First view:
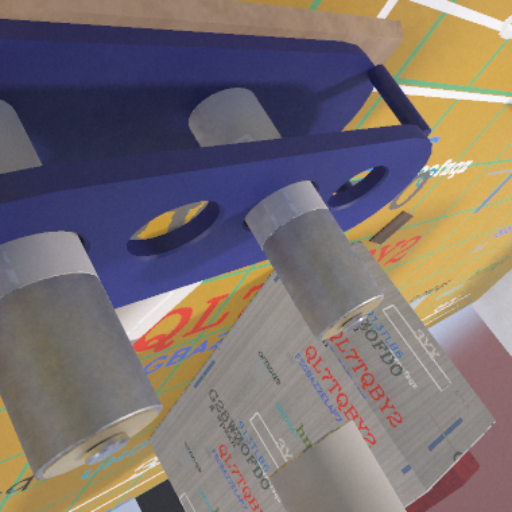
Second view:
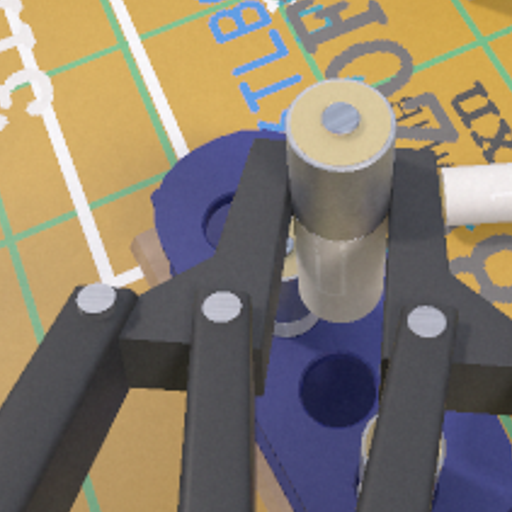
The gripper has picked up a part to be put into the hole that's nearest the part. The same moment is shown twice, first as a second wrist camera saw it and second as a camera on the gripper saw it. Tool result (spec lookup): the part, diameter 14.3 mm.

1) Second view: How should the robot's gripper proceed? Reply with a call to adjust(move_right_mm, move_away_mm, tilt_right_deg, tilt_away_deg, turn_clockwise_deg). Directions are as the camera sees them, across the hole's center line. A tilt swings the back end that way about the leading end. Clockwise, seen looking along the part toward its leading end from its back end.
adjust(-0.4, -4.5, 0, 1, 0)
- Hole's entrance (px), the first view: (177, 231)
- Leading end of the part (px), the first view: (310, 445)
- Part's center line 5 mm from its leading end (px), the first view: (327, 476)
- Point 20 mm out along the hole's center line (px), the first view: (235, 337)
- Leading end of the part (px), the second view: (340, 283)
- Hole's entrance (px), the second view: (338, 388)
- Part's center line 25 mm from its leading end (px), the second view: (340, 214)
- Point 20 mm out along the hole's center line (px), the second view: (338, 351)
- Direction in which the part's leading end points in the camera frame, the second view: [-0.01, 0.54, 0.84]
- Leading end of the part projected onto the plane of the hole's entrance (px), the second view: (340, 366)
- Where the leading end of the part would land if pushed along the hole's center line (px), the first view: (192, 235)

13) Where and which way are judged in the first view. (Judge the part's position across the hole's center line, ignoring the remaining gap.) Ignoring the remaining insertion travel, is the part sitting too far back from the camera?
Yes.

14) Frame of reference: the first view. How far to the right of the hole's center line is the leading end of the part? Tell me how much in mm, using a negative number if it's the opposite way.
1.8
